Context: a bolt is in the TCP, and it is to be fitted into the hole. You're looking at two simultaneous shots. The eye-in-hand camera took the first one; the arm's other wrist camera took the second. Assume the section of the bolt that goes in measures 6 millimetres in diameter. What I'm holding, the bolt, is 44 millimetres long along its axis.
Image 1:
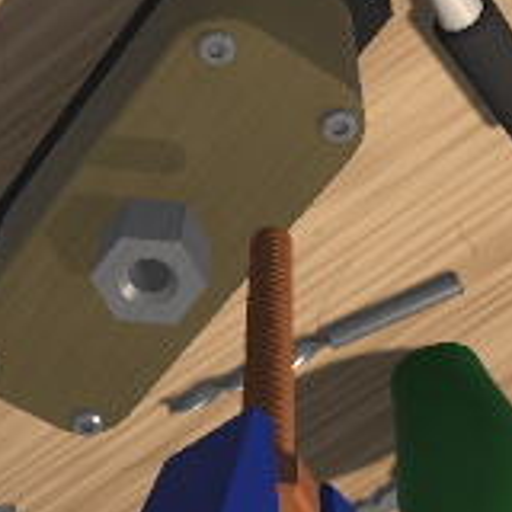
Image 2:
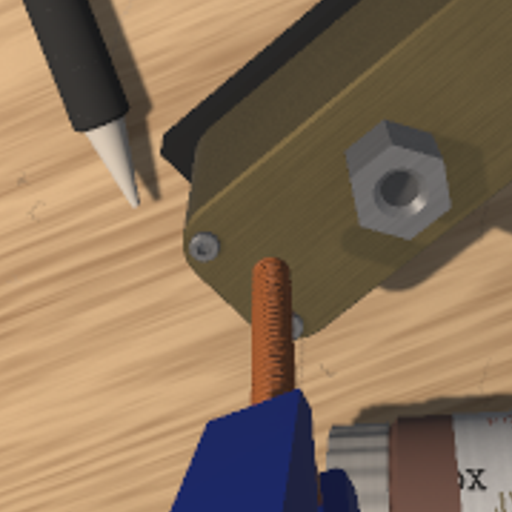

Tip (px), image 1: (271, 242)
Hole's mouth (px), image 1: (148, 281)
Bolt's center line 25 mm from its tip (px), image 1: (268, 379)
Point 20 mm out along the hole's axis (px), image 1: (128, 382)
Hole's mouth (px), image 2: (401, 193)
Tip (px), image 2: (271, 272)
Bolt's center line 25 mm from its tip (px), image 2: (273, 382)
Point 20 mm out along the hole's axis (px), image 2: (422, 261)
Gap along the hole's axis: 8.1 mm
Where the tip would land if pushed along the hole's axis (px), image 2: (271, 244)
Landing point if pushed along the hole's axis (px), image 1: (272, 207)
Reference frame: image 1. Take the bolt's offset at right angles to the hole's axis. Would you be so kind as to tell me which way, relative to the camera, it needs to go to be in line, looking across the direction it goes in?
Away from the camera
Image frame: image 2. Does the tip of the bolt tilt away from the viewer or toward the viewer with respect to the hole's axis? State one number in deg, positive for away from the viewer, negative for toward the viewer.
+0.2
